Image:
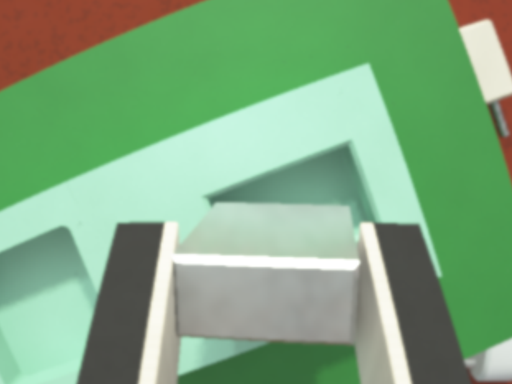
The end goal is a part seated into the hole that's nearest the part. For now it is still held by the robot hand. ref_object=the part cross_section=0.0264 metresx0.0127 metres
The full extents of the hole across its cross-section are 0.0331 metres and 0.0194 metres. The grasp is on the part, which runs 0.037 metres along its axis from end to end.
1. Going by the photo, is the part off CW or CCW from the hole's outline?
It's off 21° CW.
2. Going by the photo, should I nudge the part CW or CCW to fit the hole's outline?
Nudge it 21° CCW.
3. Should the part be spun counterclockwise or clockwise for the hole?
Counterclockwise
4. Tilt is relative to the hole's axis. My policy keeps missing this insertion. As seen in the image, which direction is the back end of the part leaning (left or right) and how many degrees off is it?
Left, 8 degrees
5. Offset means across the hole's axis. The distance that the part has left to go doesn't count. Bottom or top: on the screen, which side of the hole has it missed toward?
bottom
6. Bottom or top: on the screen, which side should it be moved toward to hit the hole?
top
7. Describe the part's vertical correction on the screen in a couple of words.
Move it up
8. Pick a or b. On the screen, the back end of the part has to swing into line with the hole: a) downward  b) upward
b
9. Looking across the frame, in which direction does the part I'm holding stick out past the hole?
To the left.
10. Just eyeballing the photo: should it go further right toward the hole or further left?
It should go further right.
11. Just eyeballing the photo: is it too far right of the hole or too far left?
It's too far left.
